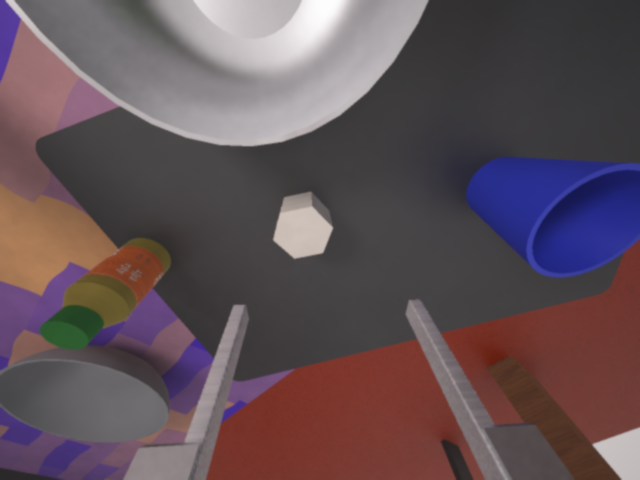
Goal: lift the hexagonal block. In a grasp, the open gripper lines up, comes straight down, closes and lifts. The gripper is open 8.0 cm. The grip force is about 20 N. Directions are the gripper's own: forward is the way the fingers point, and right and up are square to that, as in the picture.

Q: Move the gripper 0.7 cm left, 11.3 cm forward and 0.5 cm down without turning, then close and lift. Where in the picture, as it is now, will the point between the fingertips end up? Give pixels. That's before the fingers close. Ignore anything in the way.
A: (310, 223)

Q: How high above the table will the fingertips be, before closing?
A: 1.2 cm

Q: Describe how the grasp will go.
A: It's held firmly, and lifts cleanly.
